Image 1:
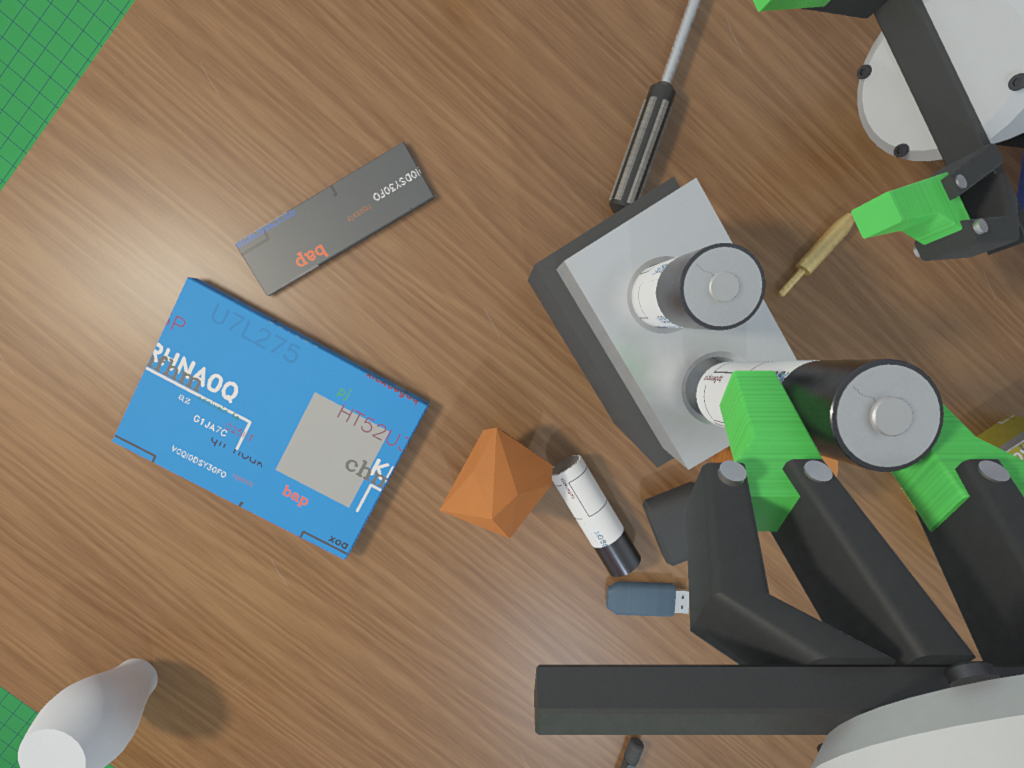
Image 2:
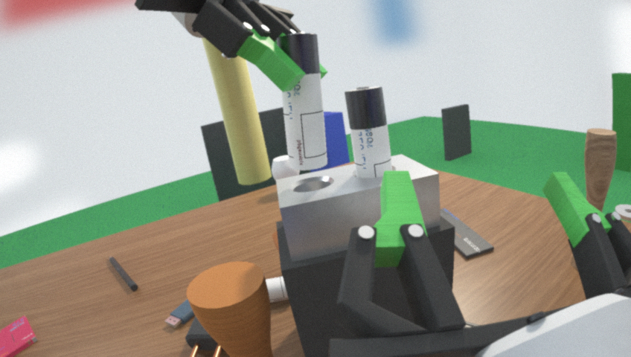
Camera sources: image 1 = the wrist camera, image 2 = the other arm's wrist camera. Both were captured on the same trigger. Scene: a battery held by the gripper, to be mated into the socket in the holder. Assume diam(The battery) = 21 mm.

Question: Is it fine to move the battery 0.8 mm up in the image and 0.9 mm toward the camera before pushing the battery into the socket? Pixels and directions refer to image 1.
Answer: No. That move goes the wrong way. Swing the battery's back end 5 deg down in the image, pivoting on its tip. Shift the battery 0.8 mm up in the image and 0.9 mm away from the camera. Then guide it straight in.
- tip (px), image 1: (728, 394)
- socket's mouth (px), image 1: (718, 388)
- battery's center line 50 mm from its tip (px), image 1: (823, 407)
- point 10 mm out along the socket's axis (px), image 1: (731, 392)
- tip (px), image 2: (308, 164)
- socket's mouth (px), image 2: (311, 183)
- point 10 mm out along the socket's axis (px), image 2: (308, 166)
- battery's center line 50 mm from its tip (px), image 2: (300, 73)
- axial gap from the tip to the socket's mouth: 10.8 mm
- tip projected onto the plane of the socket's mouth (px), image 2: (311, 183)
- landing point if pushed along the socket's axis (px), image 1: (715, 389)

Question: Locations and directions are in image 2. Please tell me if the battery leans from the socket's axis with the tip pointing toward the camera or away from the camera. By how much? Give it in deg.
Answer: away, 2 deg

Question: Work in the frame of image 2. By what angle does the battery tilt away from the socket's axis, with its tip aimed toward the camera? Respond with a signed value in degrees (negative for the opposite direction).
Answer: -2

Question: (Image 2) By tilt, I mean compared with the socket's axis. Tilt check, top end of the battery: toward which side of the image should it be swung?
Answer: Left

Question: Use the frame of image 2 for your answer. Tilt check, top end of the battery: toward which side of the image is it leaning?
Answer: Right
